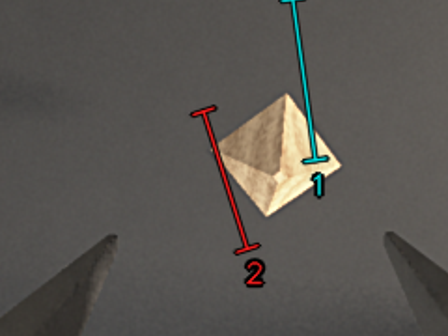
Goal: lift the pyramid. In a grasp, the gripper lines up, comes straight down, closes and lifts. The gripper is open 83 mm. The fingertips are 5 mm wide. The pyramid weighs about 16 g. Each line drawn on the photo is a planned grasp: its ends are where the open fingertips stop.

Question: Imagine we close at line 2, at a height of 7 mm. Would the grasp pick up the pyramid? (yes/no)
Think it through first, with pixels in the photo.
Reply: Open fingertips: (203, 111) and (247, 248)
Way in: clear.
Between the pads: nothing. They close 2 mm short of it.
Answer: no
